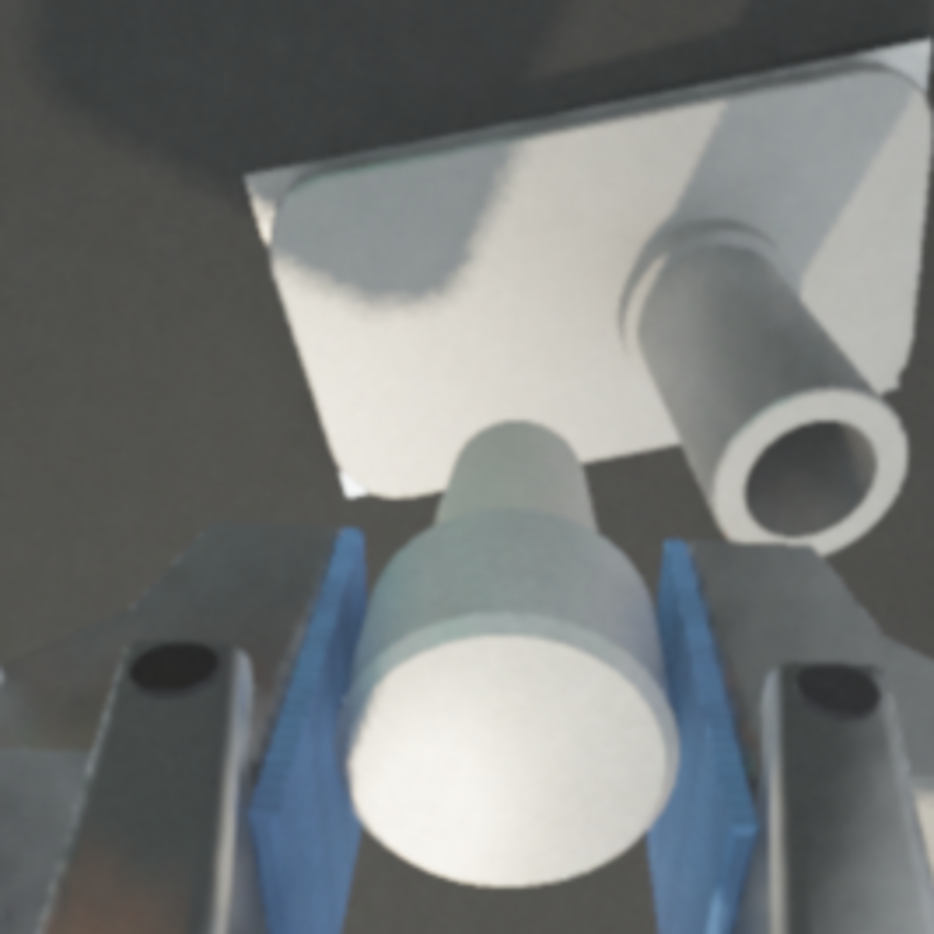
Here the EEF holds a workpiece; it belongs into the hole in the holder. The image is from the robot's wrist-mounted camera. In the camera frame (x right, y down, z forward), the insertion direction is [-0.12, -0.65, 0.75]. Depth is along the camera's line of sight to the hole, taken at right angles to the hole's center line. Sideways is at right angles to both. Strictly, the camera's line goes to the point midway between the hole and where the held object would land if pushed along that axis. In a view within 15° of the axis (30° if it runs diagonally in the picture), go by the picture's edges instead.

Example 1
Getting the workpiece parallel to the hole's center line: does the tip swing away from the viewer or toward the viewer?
Toward
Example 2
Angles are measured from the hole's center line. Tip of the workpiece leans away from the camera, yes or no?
Yes
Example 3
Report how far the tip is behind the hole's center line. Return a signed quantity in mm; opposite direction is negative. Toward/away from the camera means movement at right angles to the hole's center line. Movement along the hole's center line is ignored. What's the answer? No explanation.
-22.7
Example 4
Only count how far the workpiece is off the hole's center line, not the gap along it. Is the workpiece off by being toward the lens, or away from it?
Toward the lens, 22.7 mm.
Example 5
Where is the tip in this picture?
(517,484)
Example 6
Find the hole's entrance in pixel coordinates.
(810,481)
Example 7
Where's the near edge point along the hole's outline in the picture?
(793,426)
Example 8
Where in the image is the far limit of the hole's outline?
(826,531)
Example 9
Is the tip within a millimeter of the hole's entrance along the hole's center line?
No
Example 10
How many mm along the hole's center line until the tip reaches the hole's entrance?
10.3 mm
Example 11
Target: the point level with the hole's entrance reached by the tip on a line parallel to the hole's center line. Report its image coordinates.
(507,435)
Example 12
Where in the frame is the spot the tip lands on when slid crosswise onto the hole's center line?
(840,529)
